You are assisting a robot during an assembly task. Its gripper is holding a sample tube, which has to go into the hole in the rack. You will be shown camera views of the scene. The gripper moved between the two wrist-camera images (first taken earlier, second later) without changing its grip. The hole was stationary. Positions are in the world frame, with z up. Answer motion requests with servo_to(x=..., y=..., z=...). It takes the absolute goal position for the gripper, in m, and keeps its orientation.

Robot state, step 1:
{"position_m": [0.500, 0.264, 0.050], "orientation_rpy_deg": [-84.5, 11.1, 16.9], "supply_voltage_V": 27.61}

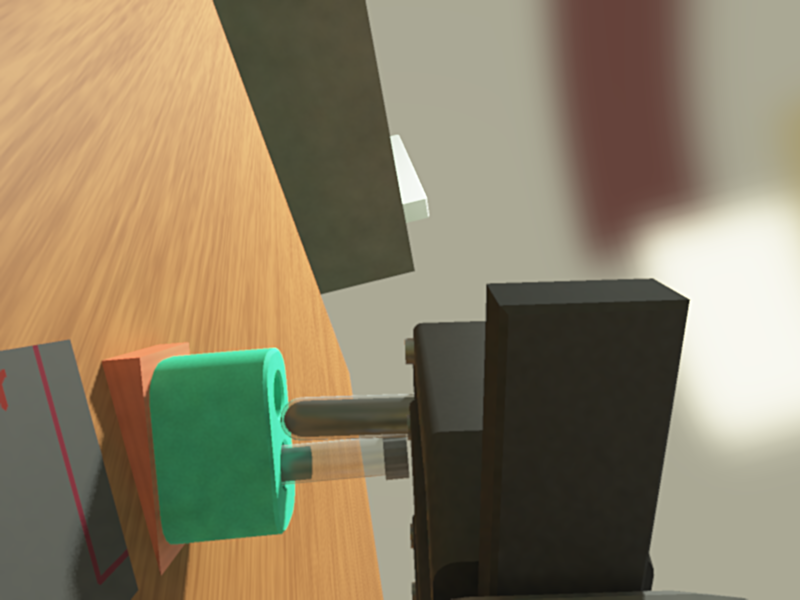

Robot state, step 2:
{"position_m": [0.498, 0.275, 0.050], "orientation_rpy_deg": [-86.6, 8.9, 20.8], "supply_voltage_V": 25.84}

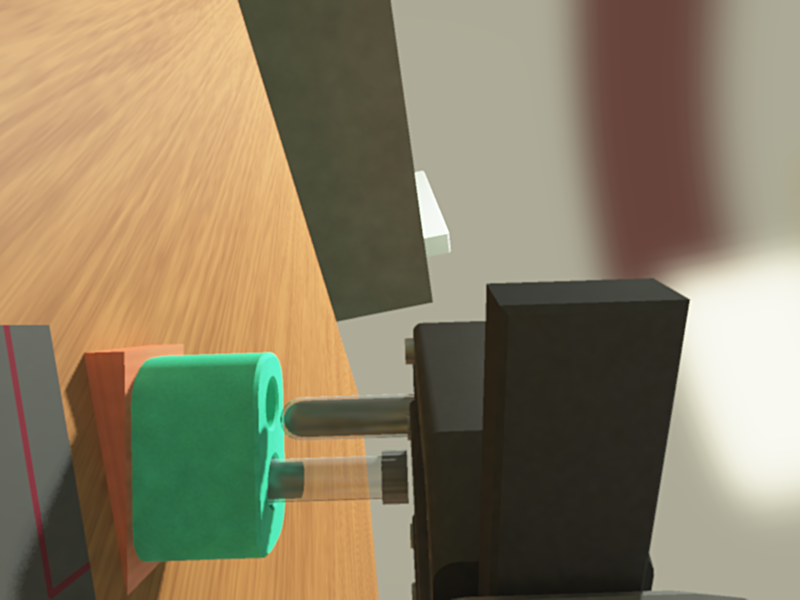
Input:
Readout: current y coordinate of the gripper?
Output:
0.275 m

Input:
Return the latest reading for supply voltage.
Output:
25.84 V
